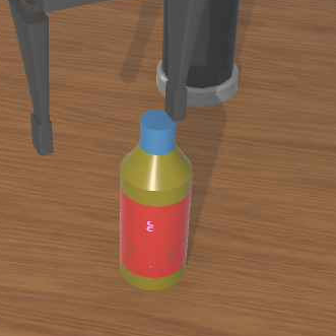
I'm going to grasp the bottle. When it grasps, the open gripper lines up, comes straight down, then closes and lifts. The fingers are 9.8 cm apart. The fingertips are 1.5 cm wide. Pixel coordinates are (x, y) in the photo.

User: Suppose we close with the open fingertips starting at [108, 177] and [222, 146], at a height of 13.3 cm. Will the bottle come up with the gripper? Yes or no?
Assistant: No
